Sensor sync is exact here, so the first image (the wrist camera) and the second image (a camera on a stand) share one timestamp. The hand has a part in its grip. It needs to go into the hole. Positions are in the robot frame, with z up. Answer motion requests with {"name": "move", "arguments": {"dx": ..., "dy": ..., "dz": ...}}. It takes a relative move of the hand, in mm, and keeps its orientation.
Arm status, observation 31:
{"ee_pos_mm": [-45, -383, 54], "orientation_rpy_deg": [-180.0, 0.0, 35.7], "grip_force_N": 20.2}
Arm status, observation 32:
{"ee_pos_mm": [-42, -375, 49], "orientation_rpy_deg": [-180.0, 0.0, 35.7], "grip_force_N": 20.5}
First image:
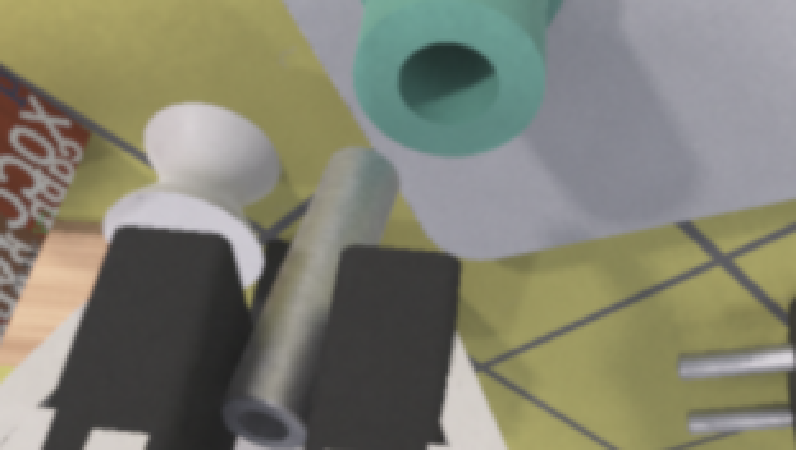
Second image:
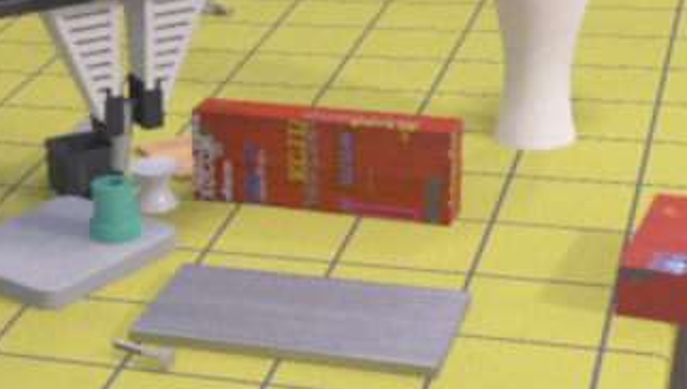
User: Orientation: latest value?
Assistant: [-180.0, 0.0, 35.7]

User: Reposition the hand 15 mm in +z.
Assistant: {"name": "move", "arguments": {"dx": 0, "dy": 0, "dz": 15}}

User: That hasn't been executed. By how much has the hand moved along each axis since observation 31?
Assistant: [3, 8, -5]
